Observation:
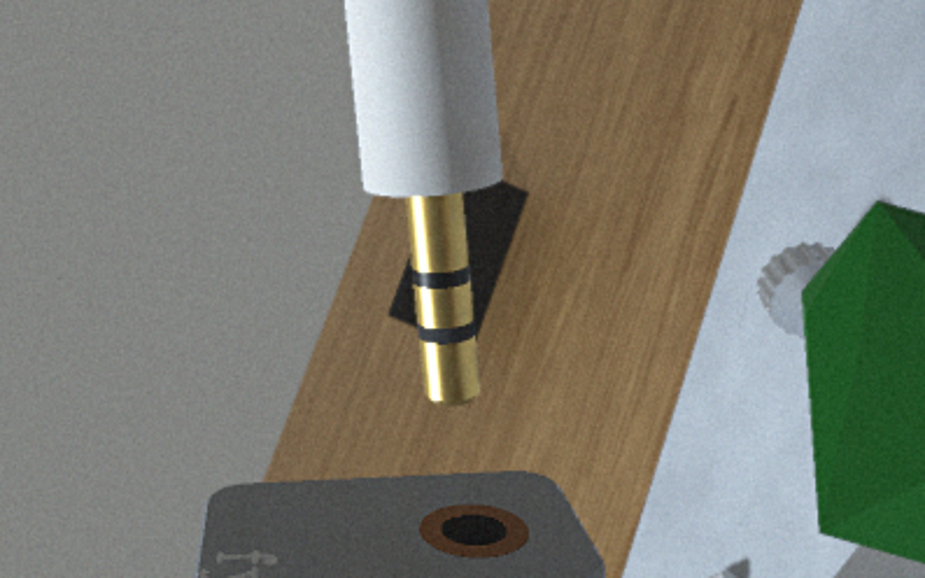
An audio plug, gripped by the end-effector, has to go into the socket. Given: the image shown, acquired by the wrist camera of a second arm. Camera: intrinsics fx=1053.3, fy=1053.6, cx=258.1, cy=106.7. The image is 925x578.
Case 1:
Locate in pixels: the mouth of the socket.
(473, 530)
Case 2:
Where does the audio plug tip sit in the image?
(452, 398)
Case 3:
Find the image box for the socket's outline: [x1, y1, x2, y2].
[441, 514, 506, 546]
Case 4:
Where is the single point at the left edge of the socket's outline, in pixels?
(441, 529)
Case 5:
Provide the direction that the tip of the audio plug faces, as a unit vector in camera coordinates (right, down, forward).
[0.11, 0.99, 0.11]
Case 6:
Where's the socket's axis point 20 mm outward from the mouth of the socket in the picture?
(461, 219)
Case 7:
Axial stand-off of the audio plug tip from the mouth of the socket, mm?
8.5 mm
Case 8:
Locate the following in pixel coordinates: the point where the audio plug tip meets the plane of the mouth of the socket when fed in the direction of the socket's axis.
(458, 527)
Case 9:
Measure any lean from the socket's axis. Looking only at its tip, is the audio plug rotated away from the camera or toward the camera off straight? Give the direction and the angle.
Away from the camera, 1.8°
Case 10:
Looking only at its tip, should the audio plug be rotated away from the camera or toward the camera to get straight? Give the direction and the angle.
Toward the camera, 1.8°
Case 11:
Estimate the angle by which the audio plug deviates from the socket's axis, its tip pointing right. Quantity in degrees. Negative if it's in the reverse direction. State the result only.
2.8
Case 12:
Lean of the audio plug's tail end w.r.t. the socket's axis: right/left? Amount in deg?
left, 2.8 degrees
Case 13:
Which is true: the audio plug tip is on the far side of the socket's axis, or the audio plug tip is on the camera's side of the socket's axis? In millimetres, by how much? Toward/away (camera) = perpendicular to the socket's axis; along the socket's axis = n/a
far side, 0.3 mm
